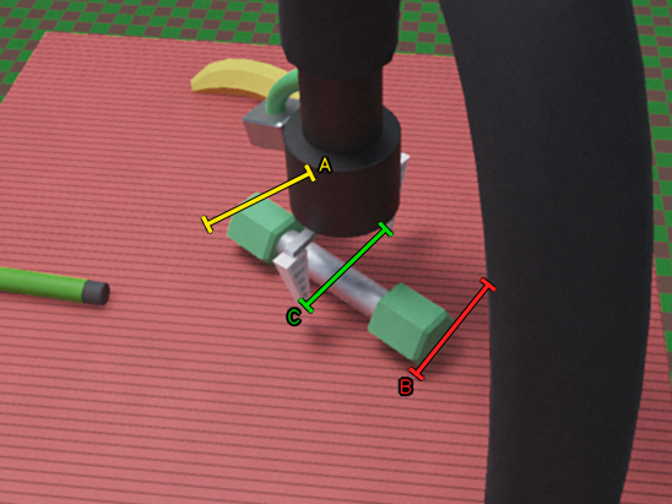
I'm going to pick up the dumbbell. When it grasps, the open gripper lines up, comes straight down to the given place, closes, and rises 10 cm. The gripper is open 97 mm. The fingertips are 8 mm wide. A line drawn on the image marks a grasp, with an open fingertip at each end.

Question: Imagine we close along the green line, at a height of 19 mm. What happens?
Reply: It's held firmly, and lifts cleanly.
